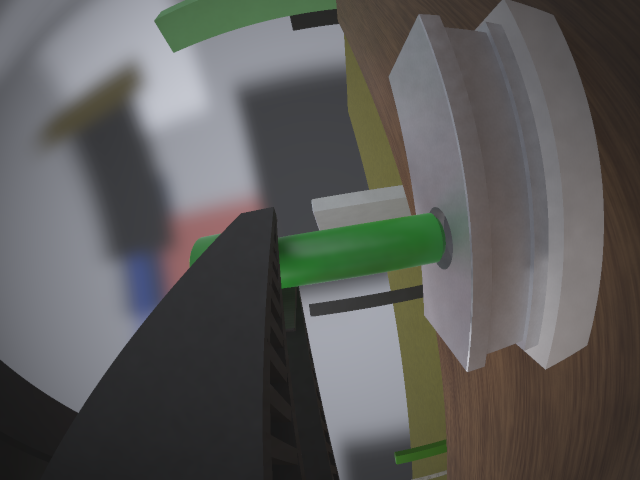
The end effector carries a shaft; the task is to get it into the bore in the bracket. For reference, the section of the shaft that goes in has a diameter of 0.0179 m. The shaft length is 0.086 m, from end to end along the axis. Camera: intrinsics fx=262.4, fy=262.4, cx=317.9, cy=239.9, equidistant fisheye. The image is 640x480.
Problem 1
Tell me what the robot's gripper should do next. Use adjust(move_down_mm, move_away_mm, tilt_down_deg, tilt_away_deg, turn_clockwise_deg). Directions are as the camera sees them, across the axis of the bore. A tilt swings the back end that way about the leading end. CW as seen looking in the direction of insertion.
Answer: adjust(0.7, -0.7, 0, 0, 0)

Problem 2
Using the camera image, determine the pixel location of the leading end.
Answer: (437, 236)

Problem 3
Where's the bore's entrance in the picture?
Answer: (439, 238)

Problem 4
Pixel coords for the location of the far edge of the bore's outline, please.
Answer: (428, 240)

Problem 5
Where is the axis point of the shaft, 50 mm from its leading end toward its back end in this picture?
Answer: (299, 259)

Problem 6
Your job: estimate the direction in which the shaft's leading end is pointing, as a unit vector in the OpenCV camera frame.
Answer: [0.98, -0.16, -0.07]

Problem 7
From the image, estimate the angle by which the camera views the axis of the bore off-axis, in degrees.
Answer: 68 degrees

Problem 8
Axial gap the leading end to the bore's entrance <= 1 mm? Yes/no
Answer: Yes

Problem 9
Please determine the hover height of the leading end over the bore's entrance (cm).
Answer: 0.0 cm

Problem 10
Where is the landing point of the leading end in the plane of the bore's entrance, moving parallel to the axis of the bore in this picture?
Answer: (438, 236)

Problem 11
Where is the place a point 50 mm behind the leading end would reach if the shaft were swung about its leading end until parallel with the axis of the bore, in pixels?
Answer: (299, 259)

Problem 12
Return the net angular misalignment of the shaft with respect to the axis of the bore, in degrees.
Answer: 0 degrees
